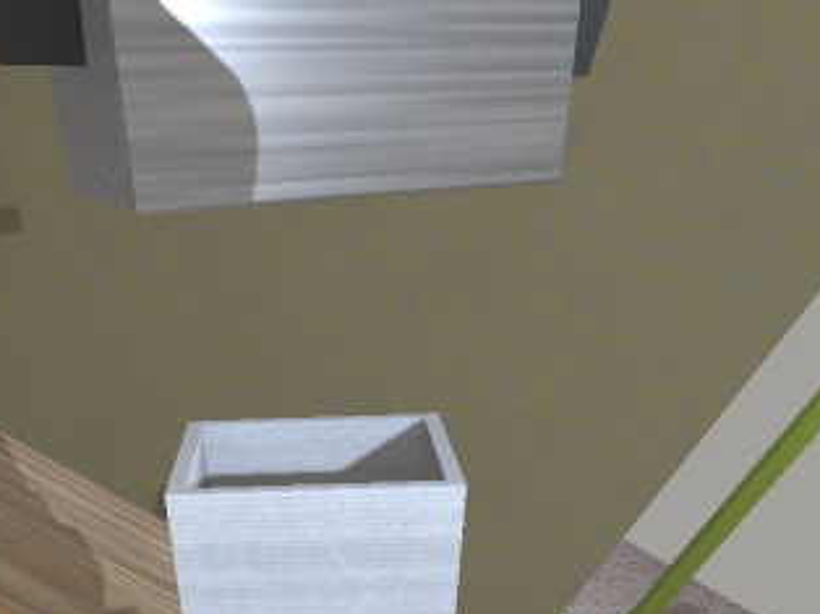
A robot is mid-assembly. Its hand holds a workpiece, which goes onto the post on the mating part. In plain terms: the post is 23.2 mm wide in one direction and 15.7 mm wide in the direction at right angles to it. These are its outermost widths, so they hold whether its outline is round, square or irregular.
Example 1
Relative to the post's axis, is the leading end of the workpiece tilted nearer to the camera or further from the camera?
Nearer
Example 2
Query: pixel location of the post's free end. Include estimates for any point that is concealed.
[313, 450]
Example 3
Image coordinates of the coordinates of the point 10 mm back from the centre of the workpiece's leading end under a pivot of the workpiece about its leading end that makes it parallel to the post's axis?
[292, 14]
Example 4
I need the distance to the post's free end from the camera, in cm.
7.0 cm
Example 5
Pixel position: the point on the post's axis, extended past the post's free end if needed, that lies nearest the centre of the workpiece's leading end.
[306, 190]
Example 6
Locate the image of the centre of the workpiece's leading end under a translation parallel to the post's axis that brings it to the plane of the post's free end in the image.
[307, 450]
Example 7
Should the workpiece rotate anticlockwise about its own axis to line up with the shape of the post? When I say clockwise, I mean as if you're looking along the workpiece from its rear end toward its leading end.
No
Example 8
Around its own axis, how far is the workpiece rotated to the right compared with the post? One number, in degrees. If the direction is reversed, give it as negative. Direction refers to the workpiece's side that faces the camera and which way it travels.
24
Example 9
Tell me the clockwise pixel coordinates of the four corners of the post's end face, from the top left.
[188, 421], [438, 413], [466, 484], [164, 494]
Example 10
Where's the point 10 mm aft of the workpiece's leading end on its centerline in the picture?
[292, 15]
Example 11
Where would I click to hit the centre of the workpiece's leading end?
[298, 190]
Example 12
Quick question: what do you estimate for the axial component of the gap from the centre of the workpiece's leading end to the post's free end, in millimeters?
20 mm
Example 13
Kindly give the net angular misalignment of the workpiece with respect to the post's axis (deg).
3°
